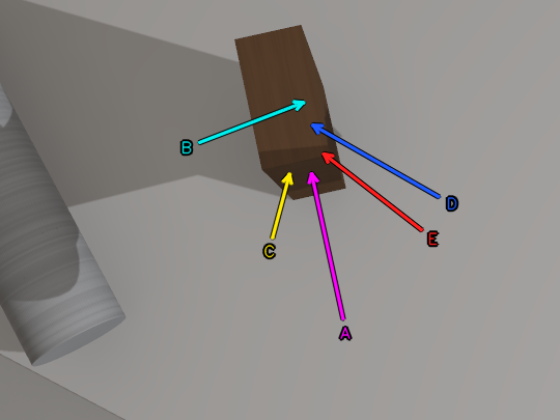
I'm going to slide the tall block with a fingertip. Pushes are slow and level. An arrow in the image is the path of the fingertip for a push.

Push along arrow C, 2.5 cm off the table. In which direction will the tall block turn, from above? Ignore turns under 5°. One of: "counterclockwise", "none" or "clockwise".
none

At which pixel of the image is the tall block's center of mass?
(296, 122)

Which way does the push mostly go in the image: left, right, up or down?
up
